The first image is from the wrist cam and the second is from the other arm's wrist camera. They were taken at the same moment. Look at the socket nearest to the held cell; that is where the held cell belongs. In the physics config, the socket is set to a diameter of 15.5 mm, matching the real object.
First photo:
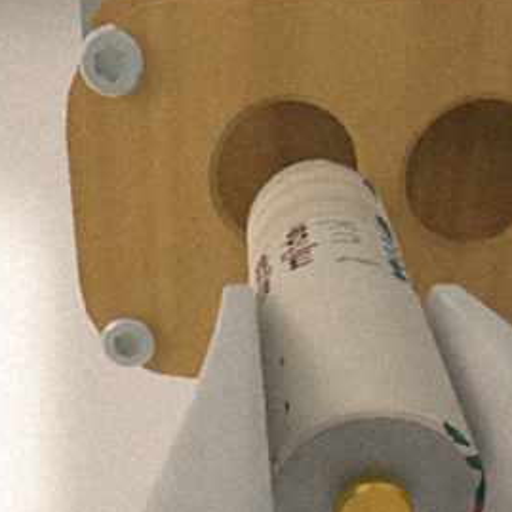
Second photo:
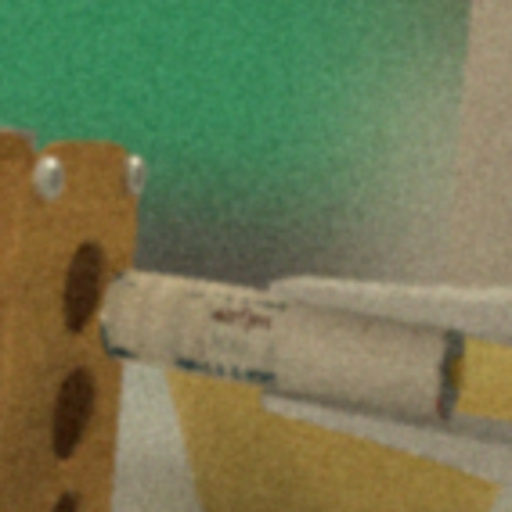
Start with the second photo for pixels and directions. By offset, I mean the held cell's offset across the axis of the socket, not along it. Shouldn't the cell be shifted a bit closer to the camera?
No

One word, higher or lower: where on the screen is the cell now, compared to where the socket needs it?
lower

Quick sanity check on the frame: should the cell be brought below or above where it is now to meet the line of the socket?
Above

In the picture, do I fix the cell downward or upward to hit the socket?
Fix it upward in the picture.
